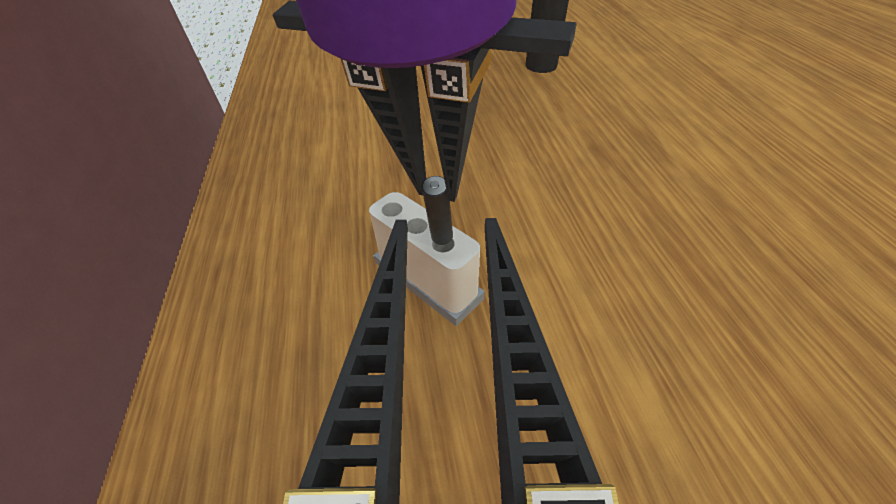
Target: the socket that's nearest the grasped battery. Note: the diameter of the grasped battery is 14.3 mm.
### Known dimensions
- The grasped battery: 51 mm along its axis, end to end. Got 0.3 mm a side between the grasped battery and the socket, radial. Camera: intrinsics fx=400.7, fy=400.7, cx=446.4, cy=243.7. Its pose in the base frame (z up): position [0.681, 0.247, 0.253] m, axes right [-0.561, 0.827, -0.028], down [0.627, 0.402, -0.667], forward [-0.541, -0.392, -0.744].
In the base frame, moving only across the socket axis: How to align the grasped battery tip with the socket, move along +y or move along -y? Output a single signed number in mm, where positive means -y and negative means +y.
-1
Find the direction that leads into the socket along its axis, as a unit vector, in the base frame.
[0.00, 0.00, -1.00]
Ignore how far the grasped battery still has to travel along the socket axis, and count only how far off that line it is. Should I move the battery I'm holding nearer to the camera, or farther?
I should move it nearer.
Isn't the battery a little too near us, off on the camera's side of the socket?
No
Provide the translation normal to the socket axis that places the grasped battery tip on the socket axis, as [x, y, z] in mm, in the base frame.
[0.9, 1.2, 0.0]
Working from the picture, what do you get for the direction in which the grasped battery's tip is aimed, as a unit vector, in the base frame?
[-0.17, -0.07, -0.98]
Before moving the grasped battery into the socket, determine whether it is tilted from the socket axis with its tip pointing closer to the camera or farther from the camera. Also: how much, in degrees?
10.2° farther
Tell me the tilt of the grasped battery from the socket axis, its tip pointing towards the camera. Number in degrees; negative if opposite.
-10.2
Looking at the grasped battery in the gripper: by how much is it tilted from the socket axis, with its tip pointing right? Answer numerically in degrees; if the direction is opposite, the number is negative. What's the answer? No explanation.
2.8
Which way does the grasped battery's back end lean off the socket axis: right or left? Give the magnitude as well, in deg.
2.8° left
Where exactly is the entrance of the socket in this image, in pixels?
(443, 243)
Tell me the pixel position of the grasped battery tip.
(442, 235)
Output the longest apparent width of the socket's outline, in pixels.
23
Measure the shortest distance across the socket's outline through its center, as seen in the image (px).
17
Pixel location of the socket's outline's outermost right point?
(454, 243)
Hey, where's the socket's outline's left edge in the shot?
(431, 244)
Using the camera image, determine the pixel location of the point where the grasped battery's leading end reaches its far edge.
(441, 226)
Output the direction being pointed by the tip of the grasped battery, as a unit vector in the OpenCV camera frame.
[0.07, 0.52, 0.85]
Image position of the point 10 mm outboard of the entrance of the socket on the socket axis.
(442, 233)
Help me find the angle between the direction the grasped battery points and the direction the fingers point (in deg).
5.1
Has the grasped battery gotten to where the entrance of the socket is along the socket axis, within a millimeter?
no
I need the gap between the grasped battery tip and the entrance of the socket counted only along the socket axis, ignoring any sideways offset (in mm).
6
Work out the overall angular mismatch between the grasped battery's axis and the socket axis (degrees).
10.6
